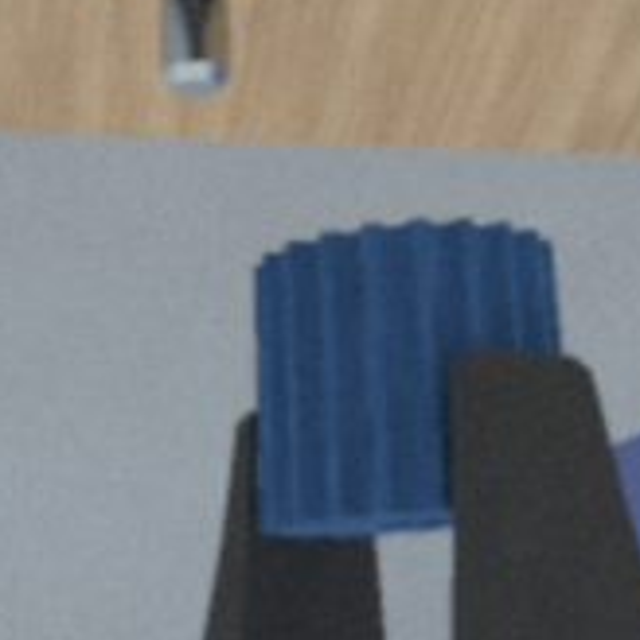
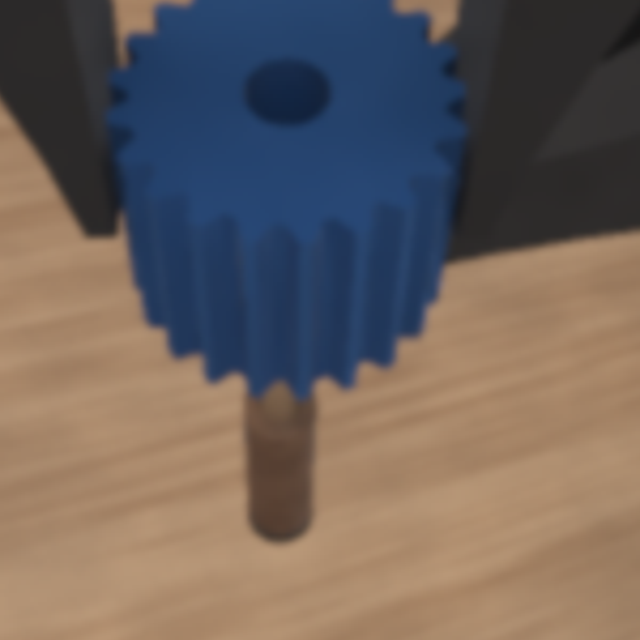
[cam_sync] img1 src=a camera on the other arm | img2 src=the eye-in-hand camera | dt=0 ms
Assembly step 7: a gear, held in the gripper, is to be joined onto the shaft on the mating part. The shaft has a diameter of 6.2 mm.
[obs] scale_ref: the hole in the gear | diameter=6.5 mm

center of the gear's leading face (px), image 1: [403, 263]
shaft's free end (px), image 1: [196, 88]
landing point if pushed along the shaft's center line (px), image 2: [287, 336]
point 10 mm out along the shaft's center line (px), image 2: [277, 97]
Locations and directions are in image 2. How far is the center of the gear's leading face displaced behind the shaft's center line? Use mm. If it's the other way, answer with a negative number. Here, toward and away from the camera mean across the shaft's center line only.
-21.0
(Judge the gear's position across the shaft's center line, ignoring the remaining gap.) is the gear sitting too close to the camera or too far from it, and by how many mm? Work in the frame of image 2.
too close to the camera, 21.0 mm
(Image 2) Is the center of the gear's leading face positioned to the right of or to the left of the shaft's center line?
right
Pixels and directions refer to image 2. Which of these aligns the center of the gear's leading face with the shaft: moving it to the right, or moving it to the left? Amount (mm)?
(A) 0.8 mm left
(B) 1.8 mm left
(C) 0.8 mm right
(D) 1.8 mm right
A
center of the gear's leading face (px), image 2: [287, 262]
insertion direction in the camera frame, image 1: [0.00, -0.91, 0.42]
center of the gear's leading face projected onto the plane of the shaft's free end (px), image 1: [393, 129]
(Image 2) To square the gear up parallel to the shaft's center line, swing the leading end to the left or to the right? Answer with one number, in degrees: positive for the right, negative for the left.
0
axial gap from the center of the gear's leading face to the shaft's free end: 13.0 mm
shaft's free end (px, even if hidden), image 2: [278, 159]
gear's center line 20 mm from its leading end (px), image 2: [287, 119]
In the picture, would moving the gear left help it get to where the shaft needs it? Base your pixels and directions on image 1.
Yes
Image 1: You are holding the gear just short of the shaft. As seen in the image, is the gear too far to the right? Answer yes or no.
Yes
